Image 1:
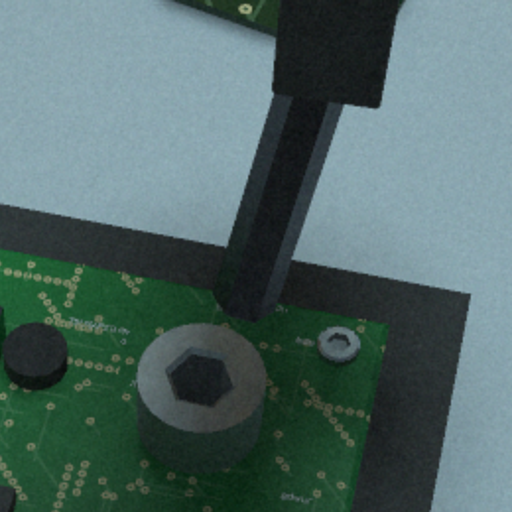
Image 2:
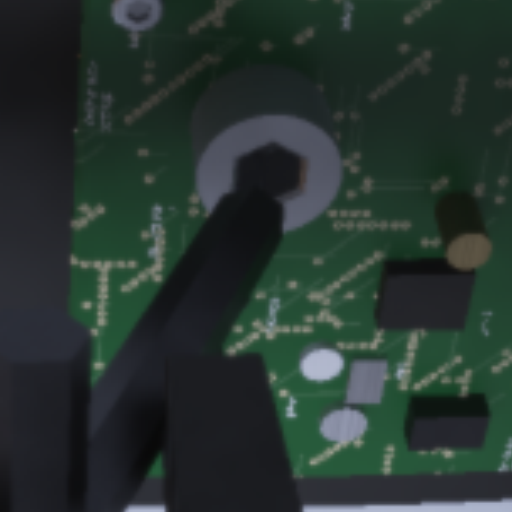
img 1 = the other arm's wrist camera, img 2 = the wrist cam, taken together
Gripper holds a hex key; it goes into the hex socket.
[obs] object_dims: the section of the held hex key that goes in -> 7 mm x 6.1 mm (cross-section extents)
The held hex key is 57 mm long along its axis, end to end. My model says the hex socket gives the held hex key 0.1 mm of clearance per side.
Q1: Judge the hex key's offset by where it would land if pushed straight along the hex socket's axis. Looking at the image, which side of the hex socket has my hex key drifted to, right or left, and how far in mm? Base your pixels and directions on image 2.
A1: Left, 2 mm
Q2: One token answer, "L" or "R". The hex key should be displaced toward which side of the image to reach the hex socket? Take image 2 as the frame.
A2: R
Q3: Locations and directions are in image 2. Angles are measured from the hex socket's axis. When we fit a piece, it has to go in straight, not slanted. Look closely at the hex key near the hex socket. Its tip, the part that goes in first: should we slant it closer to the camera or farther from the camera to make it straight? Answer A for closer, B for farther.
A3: A
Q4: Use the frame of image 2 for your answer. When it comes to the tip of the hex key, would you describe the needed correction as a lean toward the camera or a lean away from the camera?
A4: Toward
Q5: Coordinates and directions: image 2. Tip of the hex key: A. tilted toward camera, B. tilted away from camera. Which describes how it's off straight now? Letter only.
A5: B
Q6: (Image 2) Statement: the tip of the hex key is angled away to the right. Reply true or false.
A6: true
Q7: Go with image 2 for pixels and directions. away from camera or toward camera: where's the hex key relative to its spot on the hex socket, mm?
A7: toward camera, 4 mm
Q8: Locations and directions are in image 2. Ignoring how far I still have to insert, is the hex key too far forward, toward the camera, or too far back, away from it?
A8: It's too far forward.
